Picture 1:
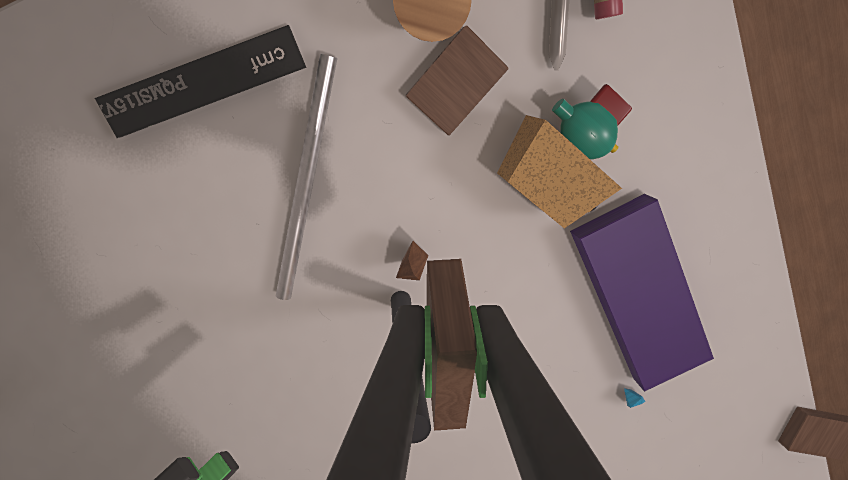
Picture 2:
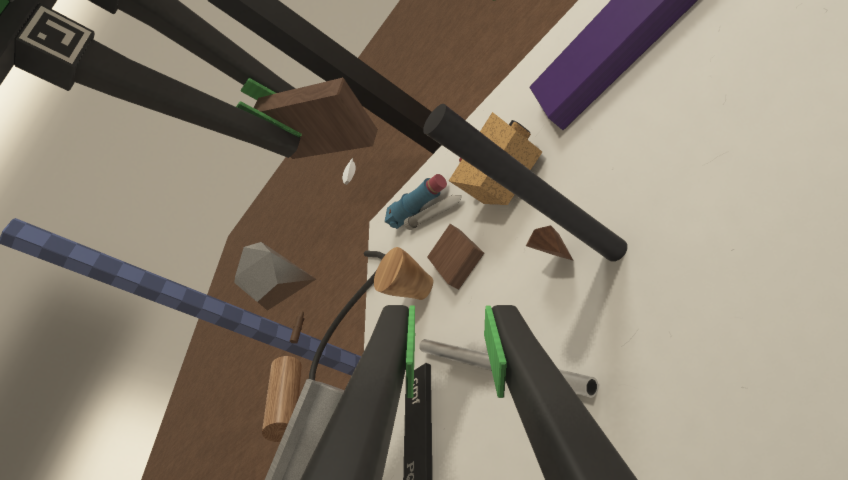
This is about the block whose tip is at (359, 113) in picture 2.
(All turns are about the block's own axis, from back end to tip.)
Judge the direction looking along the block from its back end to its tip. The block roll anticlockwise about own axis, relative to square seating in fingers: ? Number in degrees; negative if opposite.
+5
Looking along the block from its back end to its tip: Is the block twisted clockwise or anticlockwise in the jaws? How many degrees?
anticlockwise, 5°
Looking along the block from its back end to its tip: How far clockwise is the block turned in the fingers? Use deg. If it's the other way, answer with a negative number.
-5
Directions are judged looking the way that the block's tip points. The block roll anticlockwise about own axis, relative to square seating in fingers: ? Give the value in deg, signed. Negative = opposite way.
+5
